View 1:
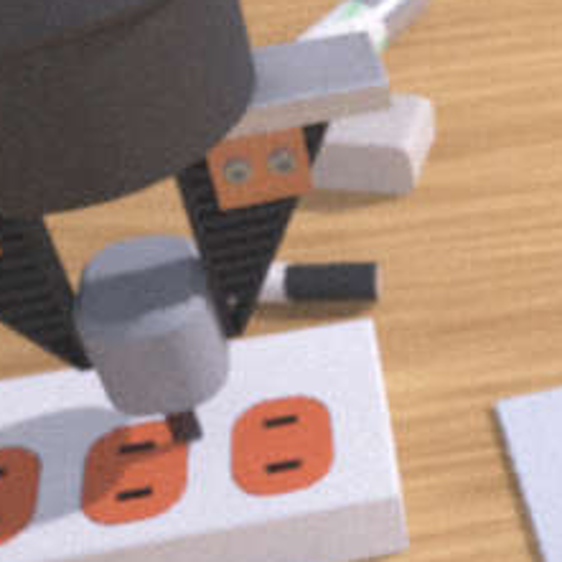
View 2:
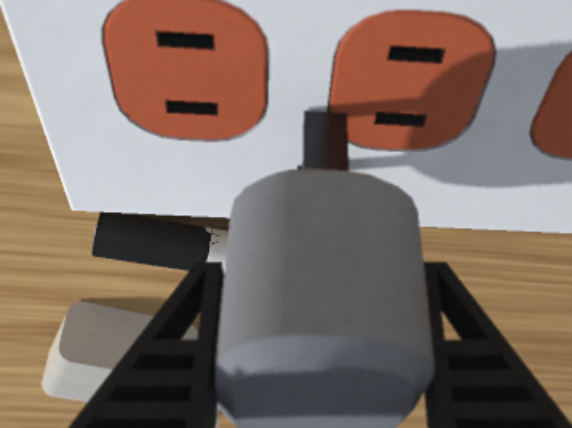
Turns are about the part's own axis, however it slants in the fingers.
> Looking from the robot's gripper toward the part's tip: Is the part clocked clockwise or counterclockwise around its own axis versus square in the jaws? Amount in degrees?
Clockwise, 5.9°
